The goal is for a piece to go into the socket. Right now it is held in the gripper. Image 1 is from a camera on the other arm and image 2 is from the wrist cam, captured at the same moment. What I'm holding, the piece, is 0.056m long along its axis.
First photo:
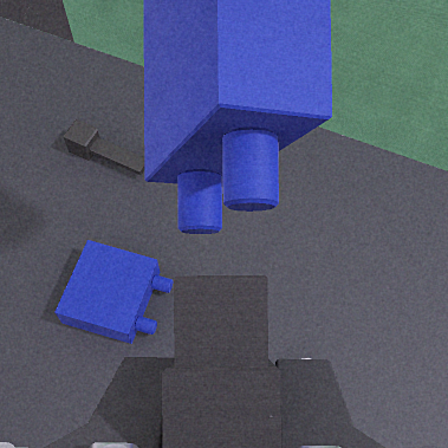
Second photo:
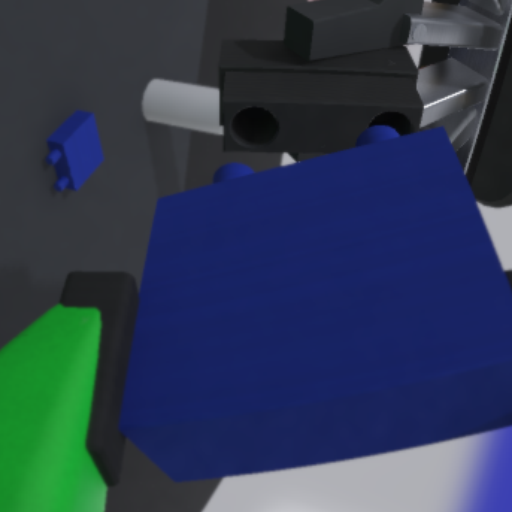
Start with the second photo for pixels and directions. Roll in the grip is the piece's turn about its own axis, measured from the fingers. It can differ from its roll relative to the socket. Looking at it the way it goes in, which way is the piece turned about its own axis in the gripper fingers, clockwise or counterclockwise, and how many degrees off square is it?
17.9° counterclockwise
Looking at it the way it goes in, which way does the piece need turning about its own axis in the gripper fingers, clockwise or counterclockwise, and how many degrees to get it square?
17.9° clockwise
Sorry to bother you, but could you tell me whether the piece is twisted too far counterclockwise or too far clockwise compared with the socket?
Counterclockwise
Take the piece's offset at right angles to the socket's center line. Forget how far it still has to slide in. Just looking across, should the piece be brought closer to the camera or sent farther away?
farther away
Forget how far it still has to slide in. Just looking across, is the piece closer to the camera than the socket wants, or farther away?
closer
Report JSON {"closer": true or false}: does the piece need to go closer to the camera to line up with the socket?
{"closer": false}
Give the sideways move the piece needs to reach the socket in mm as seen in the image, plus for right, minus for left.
+4.2 mm
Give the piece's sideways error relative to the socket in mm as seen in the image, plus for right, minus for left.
-4.2 mm
